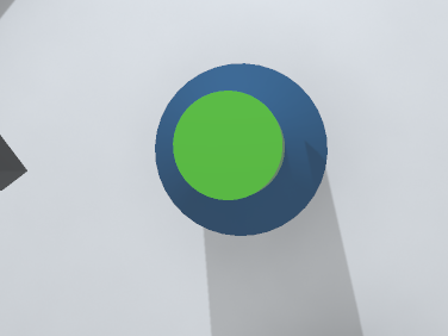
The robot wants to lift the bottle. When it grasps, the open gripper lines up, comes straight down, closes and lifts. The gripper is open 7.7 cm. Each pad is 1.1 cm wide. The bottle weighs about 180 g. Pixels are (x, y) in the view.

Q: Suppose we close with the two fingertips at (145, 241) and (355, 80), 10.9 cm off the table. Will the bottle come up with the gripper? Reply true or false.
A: true
